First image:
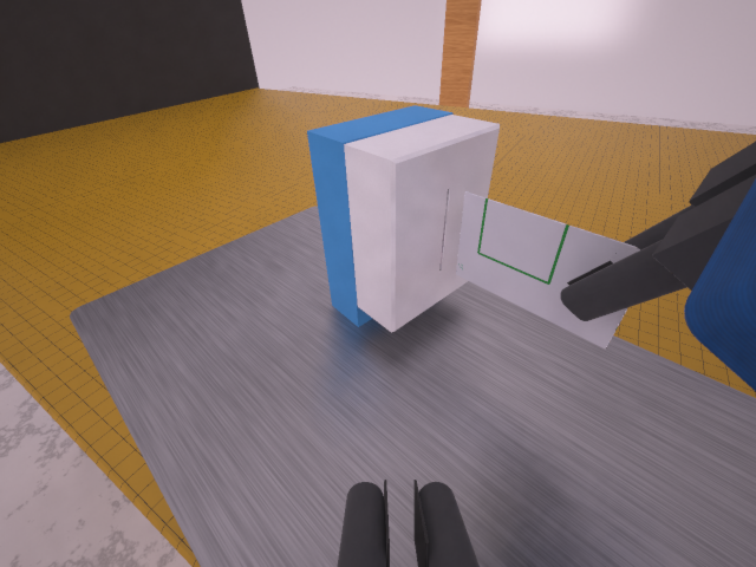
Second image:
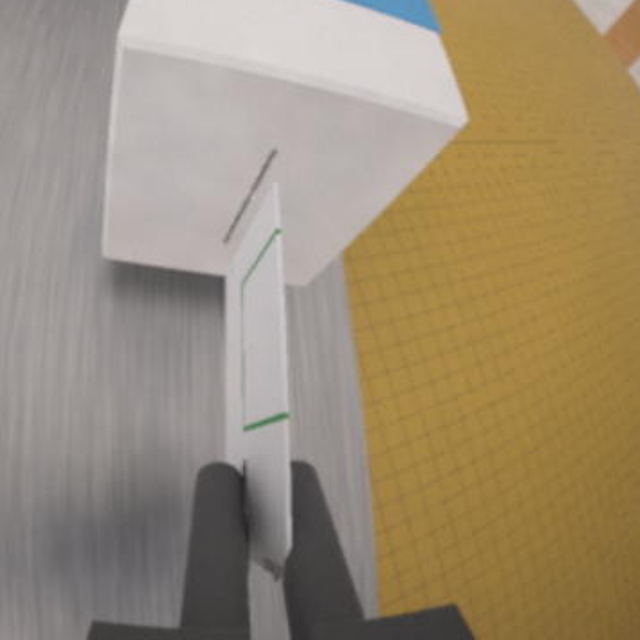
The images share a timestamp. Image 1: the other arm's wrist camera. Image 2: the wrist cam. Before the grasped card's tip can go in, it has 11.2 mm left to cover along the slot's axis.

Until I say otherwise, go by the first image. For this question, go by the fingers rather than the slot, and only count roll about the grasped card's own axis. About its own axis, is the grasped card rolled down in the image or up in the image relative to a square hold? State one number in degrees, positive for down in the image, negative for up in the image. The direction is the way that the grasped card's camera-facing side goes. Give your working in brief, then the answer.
Across its tip, its midline runs from (456, 272) to (464, 194)
Square in the fingers, that would run from (461, 267) to (458, 198)
So it's rolled about 12° up in the image
So: -12

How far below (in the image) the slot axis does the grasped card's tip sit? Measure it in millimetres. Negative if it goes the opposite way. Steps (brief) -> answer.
Tip at (460, 236), slot at (444, 233)
Gap along the axis ≈ 11.2 mm
Pushed straight in, it lands at (444, 229)
Its miss has a component of 3.8 px up in the image
Scale that way ≈ 1.74 px/mm
Offset = 3.8 / 1.74 = 2.2 mm
So: -2.2

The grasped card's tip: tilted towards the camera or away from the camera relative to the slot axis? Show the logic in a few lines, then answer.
If it were straight, the grasped card would be seen about 61° from end-on
It's seen about 63° from end-on
Its back end leans 63 - 61 = 2° away from the camera, so its tip points towards the camera
So: towards

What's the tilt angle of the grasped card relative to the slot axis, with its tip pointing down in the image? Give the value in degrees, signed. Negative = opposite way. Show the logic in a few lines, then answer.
Tip at (460, 236)
50 mm back along its center line: (546, 272)
If it were straight, that would be at (543, 274)
The difference has a component of 2.8 px up in the image
At about 2.13 px/mm, that's 2.8 / 2.13 = 1.3 mm
Its back end leans asin(1.3 / 50) = 1° that way, so its tip points down in the image
So: 1

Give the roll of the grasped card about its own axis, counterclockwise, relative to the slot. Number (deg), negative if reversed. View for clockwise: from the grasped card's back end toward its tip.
2
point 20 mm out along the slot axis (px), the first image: (472, 246)
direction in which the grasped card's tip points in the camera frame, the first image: [-0.69, -0.43, 0.58]
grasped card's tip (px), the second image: (247, 234)
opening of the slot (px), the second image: (245, 204)
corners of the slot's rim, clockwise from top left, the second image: (271, 152), (277, 153), (226, 243), (222, 243)
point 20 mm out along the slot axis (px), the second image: (244, 266)
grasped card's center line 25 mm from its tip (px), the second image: (249, 320)
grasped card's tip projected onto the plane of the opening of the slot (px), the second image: (248, 200)

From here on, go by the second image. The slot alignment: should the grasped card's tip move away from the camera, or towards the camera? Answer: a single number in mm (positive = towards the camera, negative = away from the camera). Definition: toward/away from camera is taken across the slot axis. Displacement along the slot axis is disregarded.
-2.6

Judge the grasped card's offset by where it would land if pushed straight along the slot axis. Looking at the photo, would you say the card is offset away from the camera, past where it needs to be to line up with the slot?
No
